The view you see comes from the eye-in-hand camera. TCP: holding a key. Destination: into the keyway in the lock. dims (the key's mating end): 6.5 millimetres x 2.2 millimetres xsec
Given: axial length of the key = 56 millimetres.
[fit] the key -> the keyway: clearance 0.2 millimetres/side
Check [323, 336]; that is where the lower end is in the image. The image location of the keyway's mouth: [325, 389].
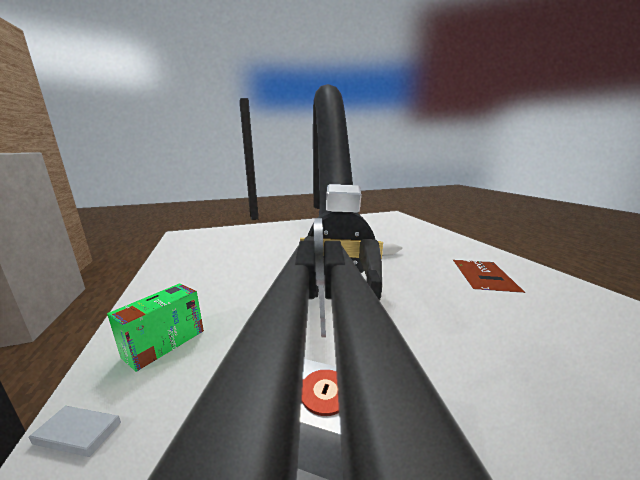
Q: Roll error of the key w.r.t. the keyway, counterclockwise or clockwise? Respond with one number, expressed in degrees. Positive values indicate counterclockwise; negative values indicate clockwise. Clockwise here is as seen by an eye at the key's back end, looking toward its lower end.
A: 18

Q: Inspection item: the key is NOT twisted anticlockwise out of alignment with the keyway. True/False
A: False

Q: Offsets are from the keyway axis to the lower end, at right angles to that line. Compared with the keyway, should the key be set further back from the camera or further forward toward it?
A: Further back

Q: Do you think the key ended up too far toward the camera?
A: Yes

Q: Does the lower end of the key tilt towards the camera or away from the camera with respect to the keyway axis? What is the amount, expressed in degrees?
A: Towards, 1°

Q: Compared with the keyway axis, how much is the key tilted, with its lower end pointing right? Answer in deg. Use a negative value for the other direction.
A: 2
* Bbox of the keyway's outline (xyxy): [321, 383, 329, 395]
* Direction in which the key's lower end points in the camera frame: [0.04, 0.95, 0.31]
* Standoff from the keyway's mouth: 35.7 mm
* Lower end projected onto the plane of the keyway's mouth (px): [323, 393]
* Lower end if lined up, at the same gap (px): [325, 332]
